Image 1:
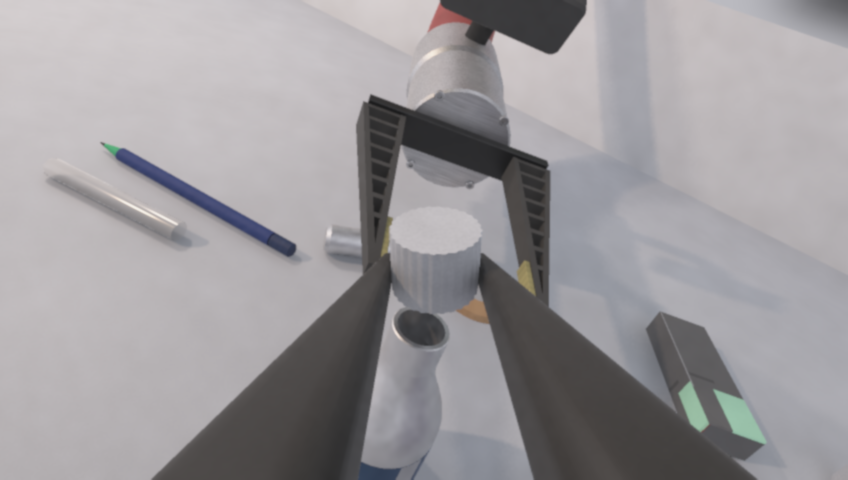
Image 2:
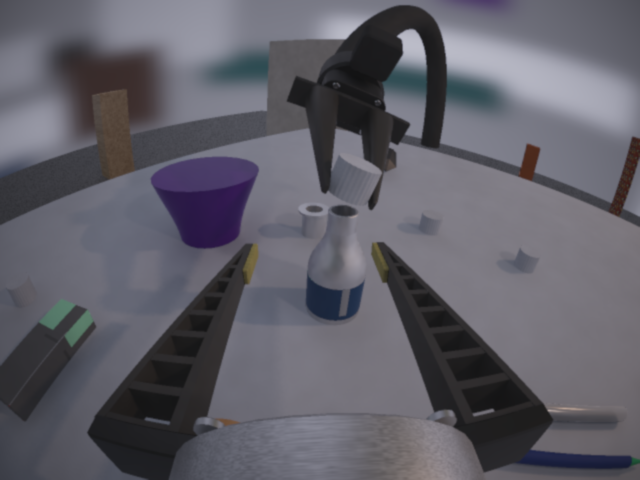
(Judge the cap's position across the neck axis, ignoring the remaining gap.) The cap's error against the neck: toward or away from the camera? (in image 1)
Away
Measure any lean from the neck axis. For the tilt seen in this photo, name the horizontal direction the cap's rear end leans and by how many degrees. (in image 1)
Left, 17°
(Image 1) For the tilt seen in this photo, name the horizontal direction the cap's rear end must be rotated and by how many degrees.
Right, 17°
